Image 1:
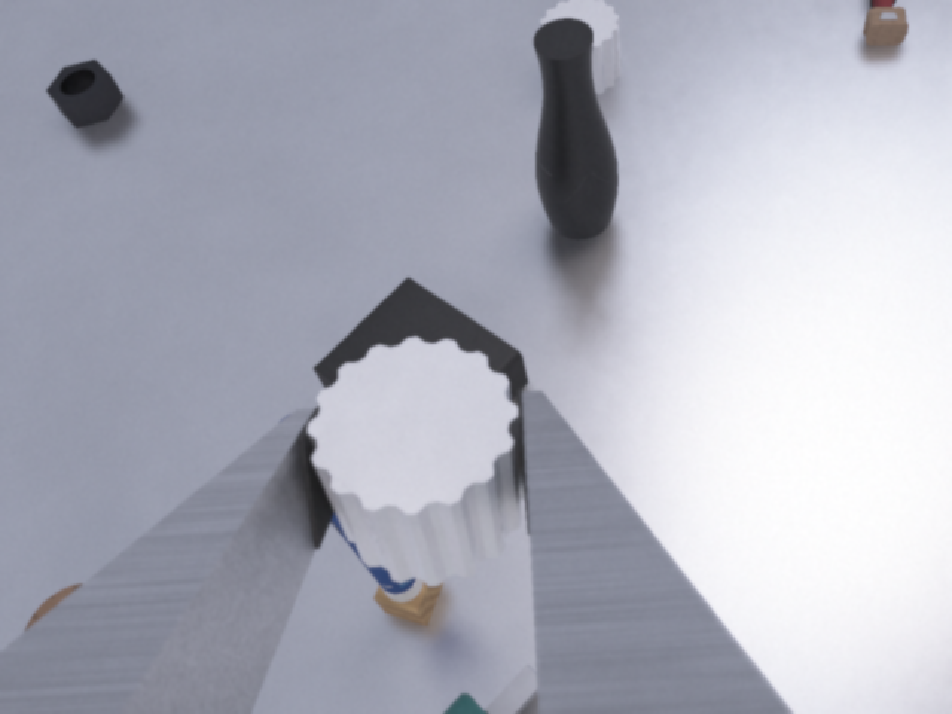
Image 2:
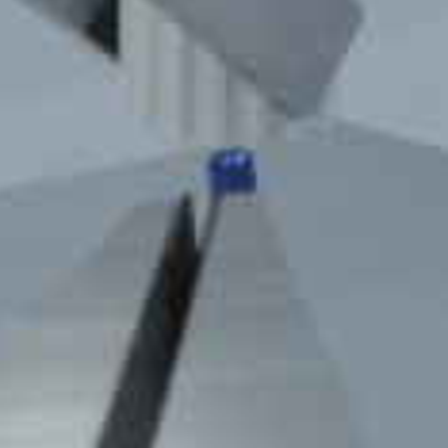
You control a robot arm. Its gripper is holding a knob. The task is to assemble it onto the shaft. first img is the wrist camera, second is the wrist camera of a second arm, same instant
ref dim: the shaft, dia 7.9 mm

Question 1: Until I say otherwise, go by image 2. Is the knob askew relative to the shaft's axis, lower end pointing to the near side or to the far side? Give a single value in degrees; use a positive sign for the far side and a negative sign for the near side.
0
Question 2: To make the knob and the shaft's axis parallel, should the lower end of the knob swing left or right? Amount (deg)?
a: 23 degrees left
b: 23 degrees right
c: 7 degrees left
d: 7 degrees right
d
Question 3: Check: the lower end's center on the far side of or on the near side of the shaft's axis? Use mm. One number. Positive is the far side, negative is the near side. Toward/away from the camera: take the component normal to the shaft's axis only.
-38.7
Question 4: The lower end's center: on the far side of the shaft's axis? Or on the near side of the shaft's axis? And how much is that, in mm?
38.7 mm to the near side
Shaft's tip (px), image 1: (292, 427)
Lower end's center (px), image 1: (433, 498)
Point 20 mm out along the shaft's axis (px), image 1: (256, 375)
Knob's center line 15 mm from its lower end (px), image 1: (420, 451)
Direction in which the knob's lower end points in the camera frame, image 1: [0.09, 0.61, 0.79]
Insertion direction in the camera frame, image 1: [0.16, 0.52, 0.84]
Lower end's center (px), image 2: (227, 120)
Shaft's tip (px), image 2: (229, 152)
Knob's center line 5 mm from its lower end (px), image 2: (228, 86)
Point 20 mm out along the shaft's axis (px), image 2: (217, 33)
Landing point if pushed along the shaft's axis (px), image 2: (236, 211)
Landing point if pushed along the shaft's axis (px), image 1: (448, 528)
